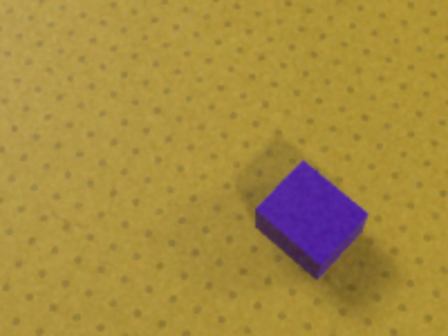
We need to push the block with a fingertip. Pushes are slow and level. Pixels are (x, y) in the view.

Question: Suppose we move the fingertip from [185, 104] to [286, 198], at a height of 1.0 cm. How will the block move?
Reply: It slides along with almost no turn.
